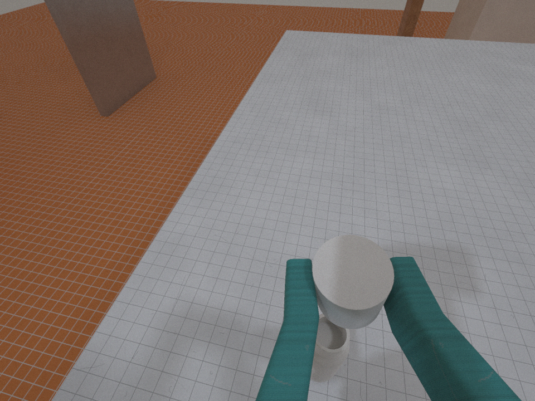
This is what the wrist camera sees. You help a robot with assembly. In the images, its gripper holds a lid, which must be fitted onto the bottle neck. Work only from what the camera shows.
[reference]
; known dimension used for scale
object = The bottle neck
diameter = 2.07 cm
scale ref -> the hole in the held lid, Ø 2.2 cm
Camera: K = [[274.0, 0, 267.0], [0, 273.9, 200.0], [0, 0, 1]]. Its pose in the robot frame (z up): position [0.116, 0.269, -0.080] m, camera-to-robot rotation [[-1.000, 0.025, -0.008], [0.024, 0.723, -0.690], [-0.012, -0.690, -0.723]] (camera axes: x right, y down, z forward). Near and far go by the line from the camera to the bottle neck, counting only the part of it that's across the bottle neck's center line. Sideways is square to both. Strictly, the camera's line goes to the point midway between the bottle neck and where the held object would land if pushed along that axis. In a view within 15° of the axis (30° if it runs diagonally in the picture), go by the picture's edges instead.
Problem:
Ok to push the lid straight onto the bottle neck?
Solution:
No. Swing the lid's top 5° right and 11° to the far side, pivoting on its bottom. Then slide it straight on.

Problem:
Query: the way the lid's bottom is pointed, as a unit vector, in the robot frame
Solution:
[-0.18, -0.12, -0.98]

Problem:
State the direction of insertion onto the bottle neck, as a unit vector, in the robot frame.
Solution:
[0.00, 0.00, -1.00]

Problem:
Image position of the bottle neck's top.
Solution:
[330, 332]

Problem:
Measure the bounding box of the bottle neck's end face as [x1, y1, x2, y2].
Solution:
[311, 313, 349, 352]

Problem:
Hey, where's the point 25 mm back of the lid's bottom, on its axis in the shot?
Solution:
[351, 272]

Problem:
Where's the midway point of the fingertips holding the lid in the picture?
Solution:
[345, 271]

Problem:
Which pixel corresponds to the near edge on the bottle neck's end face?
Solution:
[322, 349]

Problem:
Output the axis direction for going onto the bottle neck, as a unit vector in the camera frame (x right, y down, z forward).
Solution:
[0.01, 0.69, 0.72]

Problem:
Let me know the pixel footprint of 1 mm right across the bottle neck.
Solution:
2.0

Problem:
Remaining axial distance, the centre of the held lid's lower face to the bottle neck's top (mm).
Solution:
45.7 mm

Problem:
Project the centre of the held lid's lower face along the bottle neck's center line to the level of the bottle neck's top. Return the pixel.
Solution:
[330, 332]
